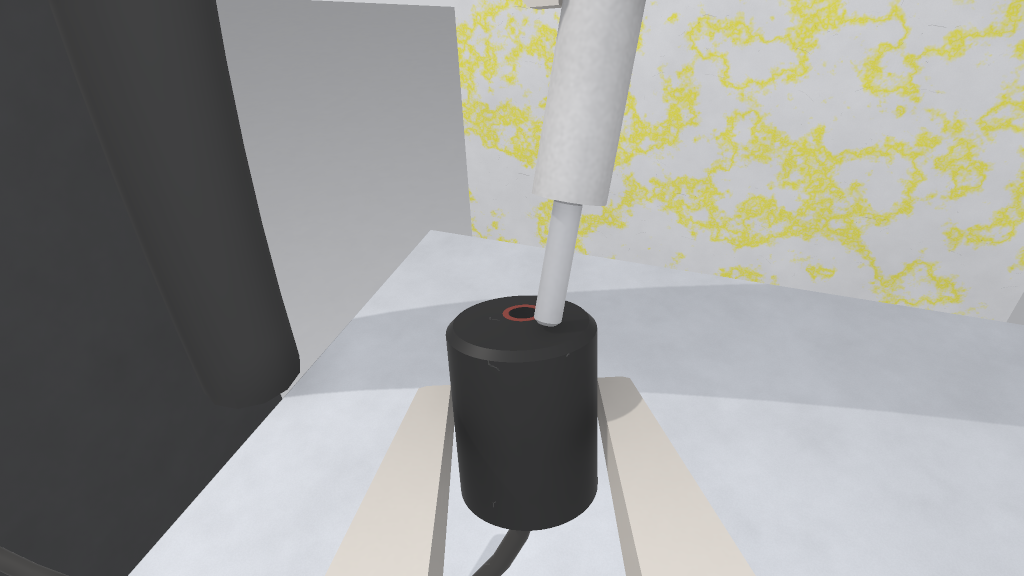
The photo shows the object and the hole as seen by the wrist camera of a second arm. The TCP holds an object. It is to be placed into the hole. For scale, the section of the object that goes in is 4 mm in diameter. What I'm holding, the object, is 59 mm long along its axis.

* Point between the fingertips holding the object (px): (607, 2)
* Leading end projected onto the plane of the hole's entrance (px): (547, 328)
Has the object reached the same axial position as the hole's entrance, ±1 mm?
Yes
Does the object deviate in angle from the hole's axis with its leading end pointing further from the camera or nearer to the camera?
Nearer
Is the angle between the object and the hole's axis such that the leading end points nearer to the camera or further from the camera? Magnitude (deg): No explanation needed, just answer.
Nearer, 6°
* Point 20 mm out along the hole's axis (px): (517, 183)
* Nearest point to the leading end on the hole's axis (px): (523, 307)
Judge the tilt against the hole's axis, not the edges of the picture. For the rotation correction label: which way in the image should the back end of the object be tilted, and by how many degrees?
Left, 12°
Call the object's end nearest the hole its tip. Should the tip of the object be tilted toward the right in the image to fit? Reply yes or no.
yes
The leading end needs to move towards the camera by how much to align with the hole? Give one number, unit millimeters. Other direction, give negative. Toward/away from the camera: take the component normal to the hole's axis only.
-6.1
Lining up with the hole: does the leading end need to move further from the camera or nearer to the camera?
Further
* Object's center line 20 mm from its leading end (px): (571, 183)
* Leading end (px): (546, 323)
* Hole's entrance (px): (523, 312)
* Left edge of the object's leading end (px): (537, 321)
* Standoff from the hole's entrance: 0.8 mm
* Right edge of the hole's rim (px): (538, 312)
